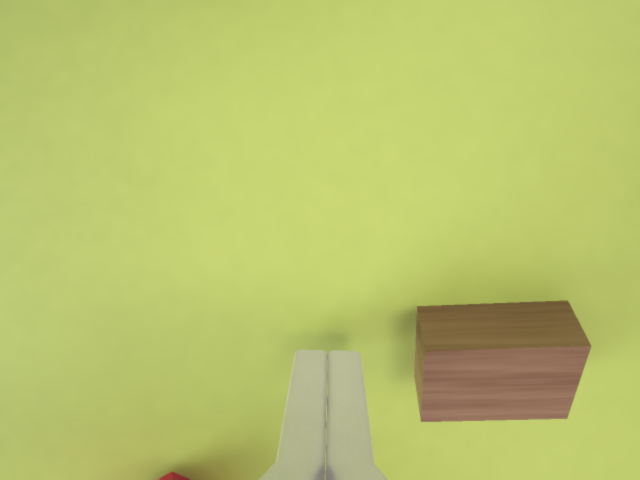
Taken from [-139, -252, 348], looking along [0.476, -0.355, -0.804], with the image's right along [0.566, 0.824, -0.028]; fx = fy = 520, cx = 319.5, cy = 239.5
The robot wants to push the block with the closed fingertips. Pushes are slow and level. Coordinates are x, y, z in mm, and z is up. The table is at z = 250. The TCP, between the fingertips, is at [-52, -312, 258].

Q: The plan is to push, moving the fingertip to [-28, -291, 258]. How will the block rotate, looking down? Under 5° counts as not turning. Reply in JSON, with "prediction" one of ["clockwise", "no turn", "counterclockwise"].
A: {"prediction": "counterclockwise"}

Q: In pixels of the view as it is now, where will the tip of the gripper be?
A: [444, 385]

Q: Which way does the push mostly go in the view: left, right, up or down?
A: right

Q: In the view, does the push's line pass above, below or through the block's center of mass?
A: Below it

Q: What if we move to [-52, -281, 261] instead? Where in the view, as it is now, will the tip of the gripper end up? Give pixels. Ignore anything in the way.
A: [438, 326]

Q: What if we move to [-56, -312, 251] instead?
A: [318, 334]

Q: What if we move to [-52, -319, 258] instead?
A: [307, 371]
